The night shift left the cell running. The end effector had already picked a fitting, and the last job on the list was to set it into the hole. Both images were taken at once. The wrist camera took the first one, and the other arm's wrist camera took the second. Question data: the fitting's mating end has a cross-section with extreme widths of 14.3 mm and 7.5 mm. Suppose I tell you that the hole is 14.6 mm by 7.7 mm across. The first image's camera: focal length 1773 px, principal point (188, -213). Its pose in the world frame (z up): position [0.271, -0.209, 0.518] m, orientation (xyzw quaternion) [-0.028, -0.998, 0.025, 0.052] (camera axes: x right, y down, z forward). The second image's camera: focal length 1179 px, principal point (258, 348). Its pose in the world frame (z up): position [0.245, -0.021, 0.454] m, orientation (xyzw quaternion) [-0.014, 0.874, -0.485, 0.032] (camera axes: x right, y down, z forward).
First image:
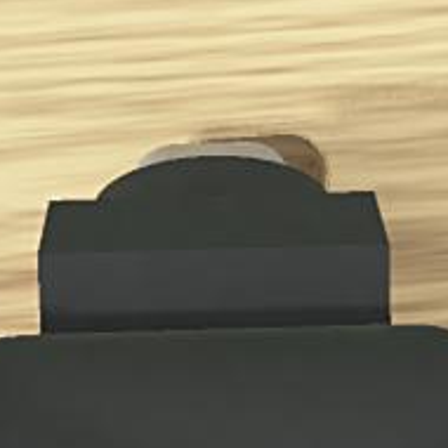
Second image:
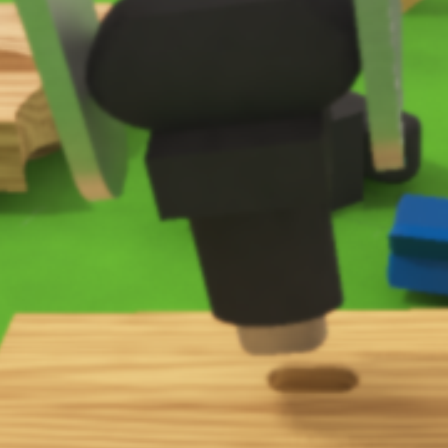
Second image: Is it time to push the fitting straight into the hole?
Not yet. Tilt the fitting's tail end 7° right and 10° to the far side, pivoting on its leading end. Shift the fitting 4.5 mm right and 1.4 mm to the near side. Then slide it straight in.
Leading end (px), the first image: (211, 180)
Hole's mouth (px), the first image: (251, 178)
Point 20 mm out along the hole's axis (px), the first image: (283, 218)
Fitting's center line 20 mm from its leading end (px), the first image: (213, 267)
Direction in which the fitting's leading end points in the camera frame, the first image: [0.00, -0.13, 0.99]
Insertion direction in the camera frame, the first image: [-0.10, 0.05, 0.99]
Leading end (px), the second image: (284, 339)
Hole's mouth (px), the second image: (313, 378)
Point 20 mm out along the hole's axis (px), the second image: (310, 269)
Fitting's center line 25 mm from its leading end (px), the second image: (258, 212)
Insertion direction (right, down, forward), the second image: [0.04, 0.85, 0.53]
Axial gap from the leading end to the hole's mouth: 6.6 mm
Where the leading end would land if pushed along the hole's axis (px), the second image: (285, 374)
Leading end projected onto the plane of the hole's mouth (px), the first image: (203, 168)
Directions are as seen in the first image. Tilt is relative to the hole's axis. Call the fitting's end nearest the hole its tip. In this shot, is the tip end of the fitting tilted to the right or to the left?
It's tilted to the right.
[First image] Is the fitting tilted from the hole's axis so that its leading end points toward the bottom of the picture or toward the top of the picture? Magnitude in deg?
10° up
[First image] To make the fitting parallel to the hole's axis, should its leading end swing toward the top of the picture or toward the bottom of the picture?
Down
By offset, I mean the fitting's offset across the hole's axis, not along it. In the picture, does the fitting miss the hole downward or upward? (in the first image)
It misses upward in the picture.
